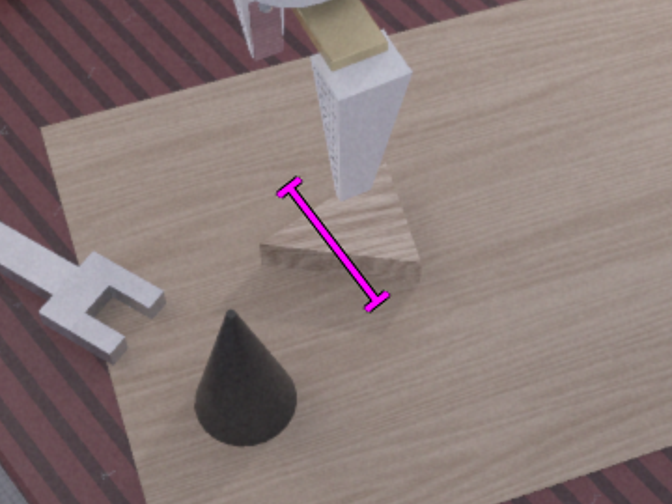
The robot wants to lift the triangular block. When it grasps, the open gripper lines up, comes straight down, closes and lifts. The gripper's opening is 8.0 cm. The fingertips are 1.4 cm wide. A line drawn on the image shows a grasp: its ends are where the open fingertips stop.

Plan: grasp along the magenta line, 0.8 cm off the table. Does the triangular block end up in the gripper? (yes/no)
yes
